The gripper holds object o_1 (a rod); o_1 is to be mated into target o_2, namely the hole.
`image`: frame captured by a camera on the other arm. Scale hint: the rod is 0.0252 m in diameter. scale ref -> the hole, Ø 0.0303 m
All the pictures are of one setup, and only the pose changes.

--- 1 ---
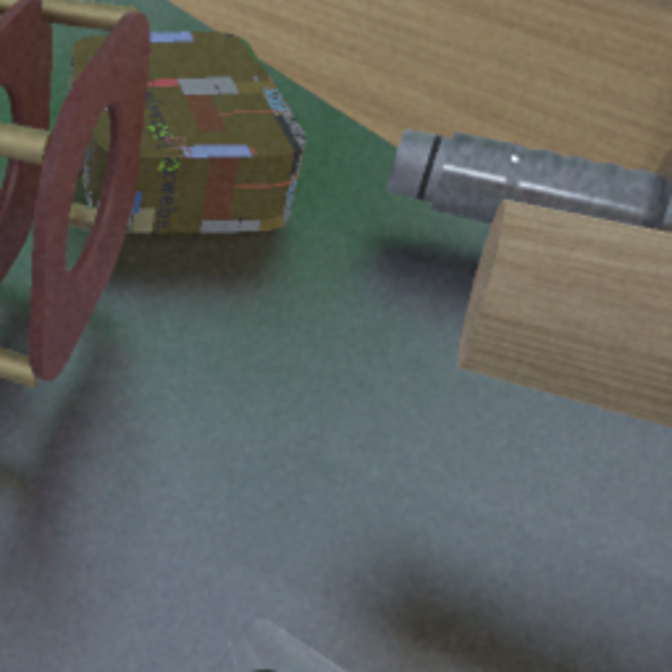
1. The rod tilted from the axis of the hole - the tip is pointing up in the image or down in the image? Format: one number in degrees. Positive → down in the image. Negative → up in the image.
-1
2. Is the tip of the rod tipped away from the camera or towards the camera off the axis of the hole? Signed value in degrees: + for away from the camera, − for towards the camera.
3

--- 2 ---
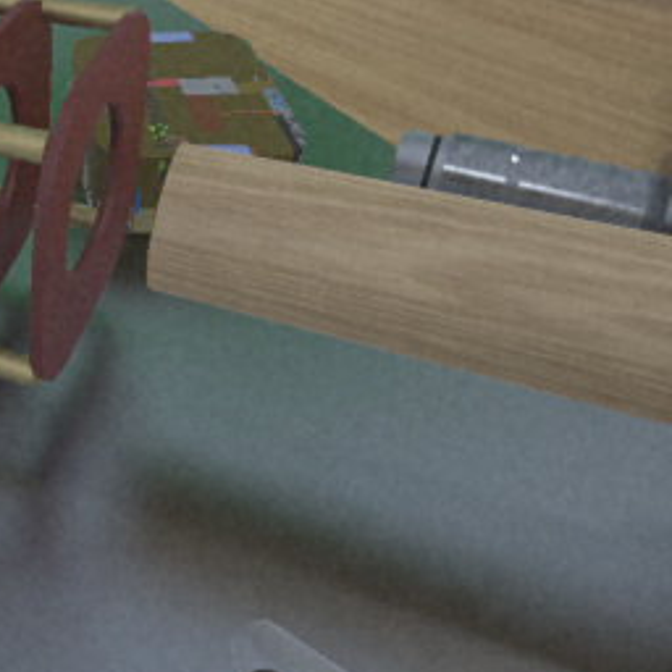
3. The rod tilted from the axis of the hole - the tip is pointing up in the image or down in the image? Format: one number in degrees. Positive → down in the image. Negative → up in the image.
0
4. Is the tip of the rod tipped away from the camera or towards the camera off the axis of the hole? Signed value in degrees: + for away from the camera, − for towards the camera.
0

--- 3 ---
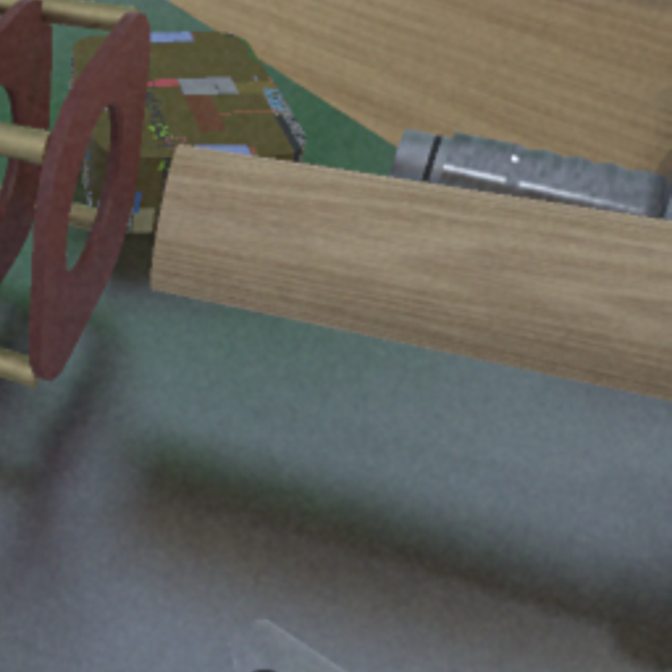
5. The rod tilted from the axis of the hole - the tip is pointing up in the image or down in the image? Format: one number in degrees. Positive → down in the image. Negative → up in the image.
2
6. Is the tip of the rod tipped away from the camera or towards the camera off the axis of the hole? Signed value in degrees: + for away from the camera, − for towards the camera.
-4

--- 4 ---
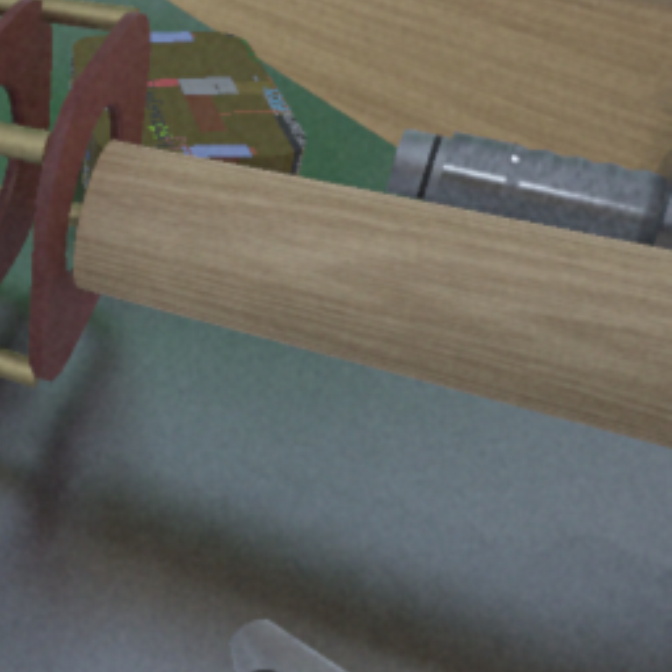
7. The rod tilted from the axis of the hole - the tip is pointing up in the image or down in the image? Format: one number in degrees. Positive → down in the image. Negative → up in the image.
0
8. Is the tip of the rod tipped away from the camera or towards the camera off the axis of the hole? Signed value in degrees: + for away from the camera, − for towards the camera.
0

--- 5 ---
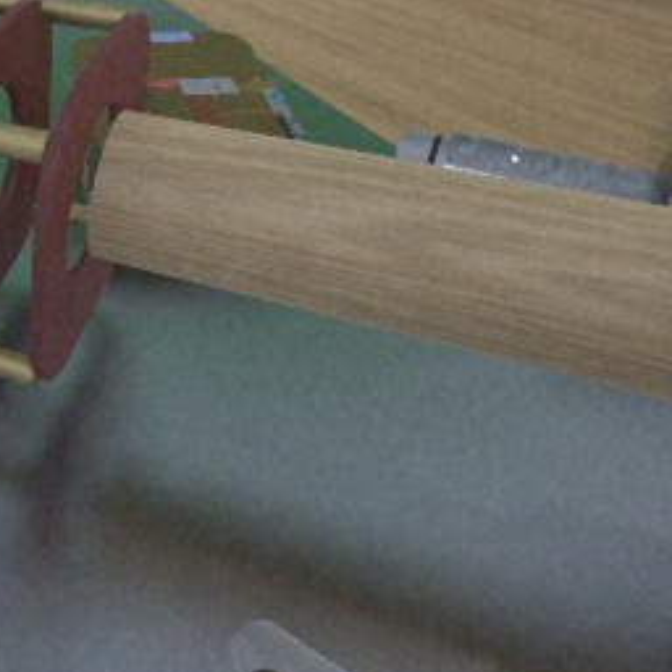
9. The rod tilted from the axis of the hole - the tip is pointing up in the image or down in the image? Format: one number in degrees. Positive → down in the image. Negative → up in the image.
0
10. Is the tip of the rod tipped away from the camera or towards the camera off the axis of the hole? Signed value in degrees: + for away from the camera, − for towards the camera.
0

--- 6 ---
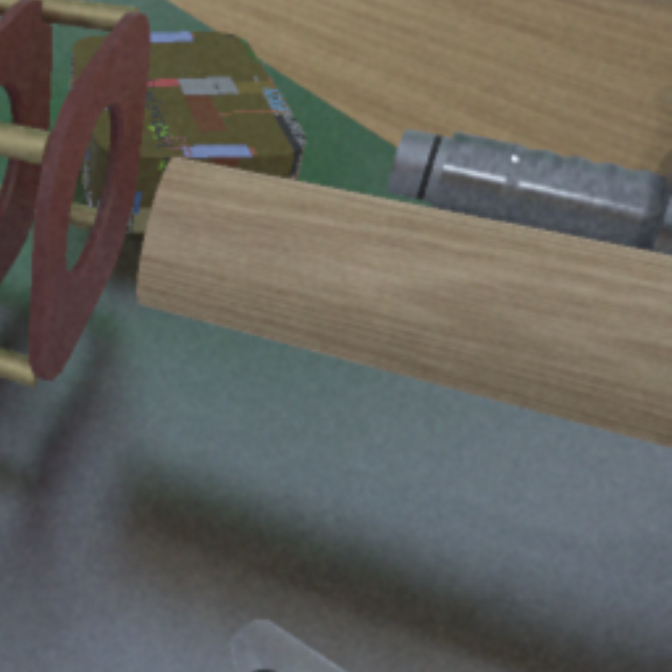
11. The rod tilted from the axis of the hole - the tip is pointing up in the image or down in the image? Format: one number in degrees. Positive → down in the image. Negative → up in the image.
0
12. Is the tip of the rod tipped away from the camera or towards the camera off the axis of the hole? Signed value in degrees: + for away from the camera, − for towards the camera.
0
